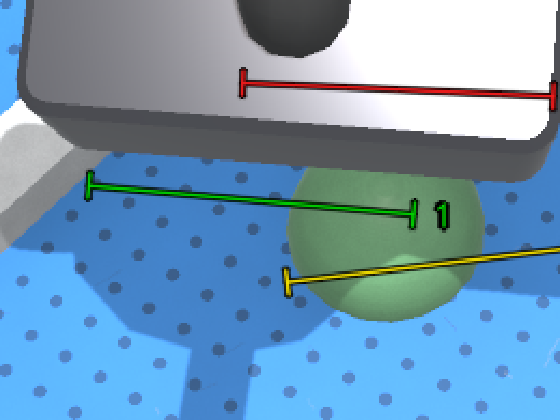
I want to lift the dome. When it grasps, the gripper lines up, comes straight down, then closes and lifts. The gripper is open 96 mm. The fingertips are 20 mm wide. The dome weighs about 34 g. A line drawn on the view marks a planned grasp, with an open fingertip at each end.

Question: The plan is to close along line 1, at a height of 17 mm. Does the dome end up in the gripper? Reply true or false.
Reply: false
